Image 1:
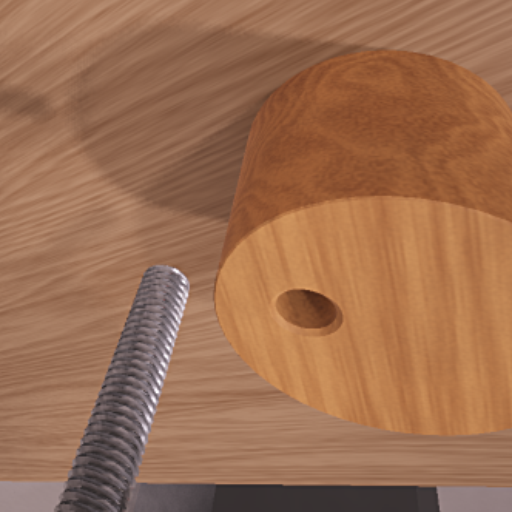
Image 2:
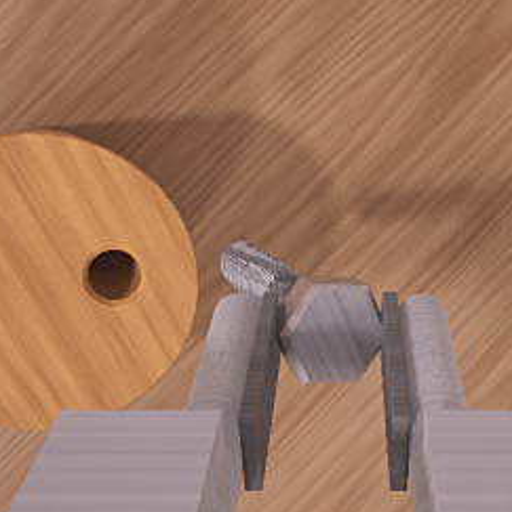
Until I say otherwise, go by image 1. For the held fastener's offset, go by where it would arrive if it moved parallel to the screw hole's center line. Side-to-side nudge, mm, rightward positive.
27 mm
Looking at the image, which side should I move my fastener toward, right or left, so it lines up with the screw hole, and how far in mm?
Right, 27 mm
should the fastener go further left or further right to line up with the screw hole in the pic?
further right
